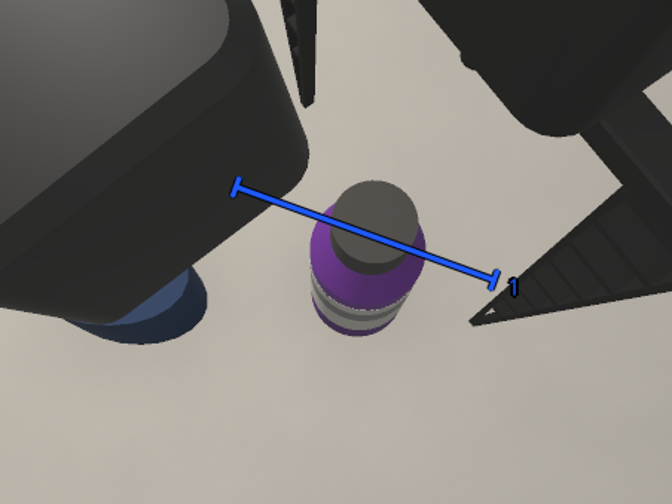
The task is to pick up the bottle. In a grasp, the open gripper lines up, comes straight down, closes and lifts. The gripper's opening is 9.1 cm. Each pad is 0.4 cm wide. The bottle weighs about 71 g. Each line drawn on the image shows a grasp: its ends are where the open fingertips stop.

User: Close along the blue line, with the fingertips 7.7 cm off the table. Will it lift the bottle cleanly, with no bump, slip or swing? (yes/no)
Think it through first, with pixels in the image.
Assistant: Open fingertips: [235, 186] and [494, 280]
Way in: clear.
The fingers overlap it by 0.7 cm from their tips.
Width at the pads: 2.7 cm
Once gripped, the pads press on it head-on.
Weight: about 71 g
Center of mass: [363, 266], 0.2 cm horizontally from the middle of where it's gripped
The pads can hold that.
Answer: yes
